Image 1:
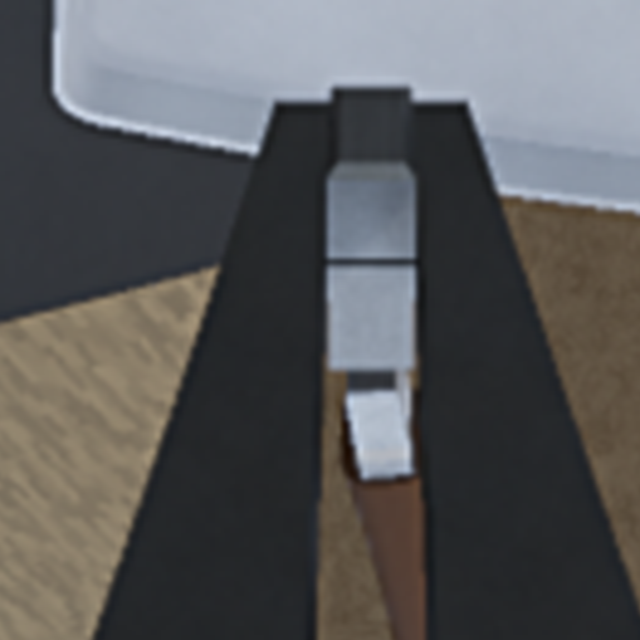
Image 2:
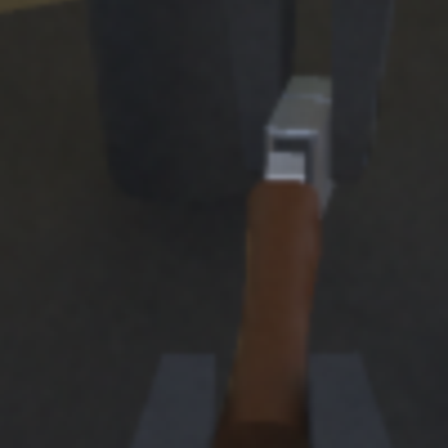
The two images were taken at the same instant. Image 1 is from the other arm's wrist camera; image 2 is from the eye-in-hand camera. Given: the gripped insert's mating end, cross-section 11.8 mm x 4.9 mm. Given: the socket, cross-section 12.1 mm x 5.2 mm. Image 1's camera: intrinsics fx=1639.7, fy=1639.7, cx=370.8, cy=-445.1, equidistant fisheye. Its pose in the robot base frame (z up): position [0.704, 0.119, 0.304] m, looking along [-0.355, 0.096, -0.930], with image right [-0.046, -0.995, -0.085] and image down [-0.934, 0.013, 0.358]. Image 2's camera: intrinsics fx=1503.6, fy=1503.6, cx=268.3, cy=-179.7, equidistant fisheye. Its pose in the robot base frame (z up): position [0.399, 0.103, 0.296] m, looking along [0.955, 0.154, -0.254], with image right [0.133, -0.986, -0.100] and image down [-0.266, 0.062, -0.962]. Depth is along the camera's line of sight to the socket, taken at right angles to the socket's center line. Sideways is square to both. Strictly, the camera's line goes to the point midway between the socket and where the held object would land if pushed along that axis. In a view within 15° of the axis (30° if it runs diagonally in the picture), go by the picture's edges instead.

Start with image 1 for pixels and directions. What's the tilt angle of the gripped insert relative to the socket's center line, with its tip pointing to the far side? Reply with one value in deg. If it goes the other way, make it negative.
-0.5
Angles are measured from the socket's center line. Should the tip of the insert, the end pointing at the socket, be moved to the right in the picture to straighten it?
Yes
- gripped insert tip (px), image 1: [371, 353]
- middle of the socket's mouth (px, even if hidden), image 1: [371, 321]
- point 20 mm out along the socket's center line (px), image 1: [371, 459]
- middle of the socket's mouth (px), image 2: [292, 178]
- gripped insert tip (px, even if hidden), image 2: [287, 190]
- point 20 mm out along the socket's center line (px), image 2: [266, 238]
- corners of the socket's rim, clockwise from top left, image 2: [274, 137], [311, 140], [310, 218], [274, 216]
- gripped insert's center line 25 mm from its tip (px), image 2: [279, 273]
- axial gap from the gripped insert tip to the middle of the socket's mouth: 4.4 mm
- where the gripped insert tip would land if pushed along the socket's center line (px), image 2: [292, 178]
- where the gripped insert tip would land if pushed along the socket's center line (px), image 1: [371, 321]
